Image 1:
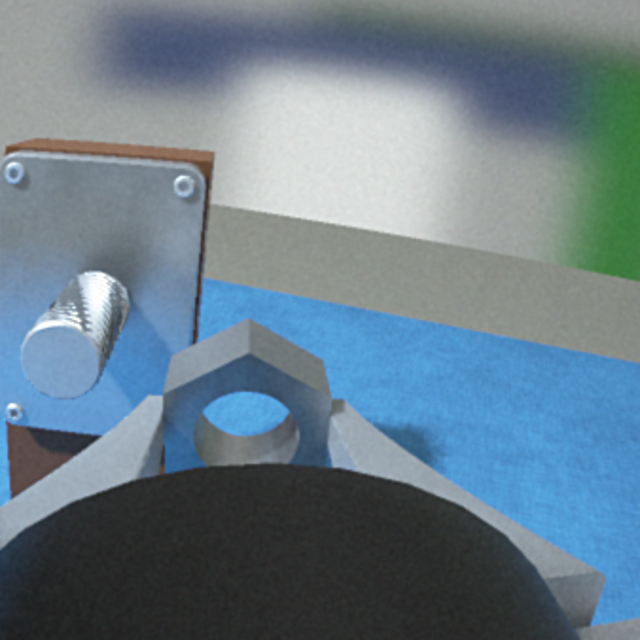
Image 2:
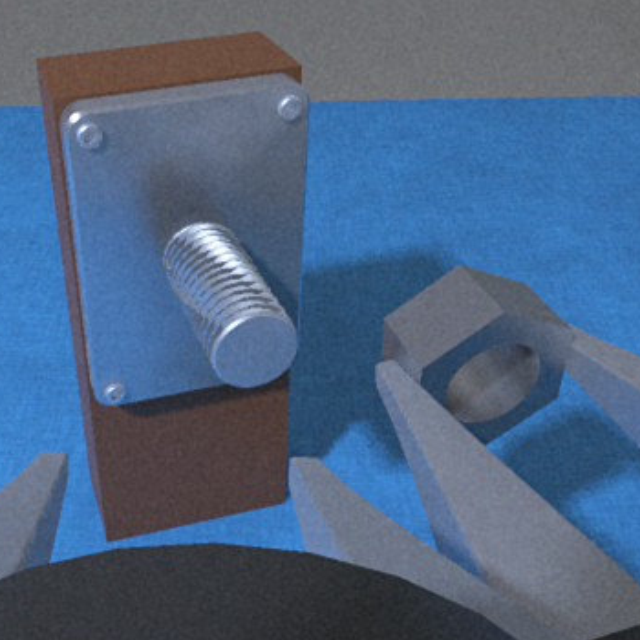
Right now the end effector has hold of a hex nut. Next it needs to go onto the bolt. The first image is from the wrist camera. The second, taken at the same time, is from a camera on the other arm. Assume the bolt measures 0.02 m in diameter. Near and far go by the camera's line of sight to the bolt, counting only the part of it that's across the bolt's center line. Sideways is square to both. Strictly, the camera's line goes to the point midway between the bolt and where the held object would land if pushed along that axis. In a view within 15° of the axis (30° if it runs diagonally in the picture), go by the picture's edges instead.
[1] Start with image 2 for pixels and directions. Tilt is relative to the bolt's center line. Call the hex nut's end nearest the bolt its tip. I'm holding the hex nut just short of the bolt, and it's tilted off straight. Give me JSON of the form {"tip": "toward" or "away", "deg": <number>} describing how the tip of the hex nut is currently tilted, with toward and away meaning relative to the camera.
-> {"tip": "toward", "deg": 3}
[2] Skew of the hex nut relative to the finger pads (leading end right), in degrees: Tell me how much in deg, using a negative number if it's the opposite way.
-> +1
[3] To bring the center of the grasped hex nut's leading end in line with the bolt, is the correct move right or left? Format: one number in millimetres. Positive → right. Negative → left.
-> -35.0
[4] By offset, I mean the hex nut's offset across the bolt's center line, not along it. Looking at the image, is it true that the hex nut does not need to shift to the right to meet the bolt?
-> Yes
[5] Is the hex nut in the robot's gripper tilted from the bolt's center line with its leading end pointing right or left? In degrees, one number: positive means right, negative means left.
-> +2
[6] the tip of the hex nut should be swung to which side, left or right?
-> left
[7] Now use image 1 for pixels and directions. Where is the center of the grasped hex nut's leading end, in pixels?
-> [246, 395]
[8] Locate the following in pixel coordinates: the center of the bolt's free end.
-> [59, 362]
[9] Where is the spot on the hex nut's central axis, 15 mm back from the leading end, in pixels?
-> [246, 432]
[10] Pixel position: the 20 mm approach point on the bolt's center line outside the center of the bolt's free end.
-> [35, 401]
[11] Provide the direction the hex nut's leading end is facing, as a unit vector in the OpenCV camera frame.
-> [0.02, -0.35, 0.94]
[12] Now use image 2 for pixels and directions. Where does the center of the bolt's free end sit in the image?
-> [256, 352]
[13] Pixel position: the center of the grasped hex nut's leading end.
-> [450, 333]
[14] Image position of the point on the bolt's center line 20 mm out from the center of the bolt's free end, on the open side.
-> [290, 410]
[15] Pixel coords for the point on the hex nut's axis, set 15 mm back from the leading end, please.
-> [487, 378]
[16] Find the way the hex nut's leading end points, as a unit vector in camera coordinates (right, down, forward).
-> [-0.24, -0.58, 0.78]
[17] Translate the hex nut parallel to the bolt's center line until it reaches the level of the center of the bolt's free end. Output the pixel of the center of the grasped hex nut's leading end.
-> [439, 321]
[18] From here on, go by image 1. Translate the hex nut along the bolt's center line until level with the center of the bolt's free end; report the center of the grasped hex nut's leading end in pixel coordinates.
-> [246, 386]
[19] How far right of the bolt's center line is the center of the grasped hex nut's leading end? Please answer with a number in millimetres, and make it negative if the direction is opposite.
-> +41.6
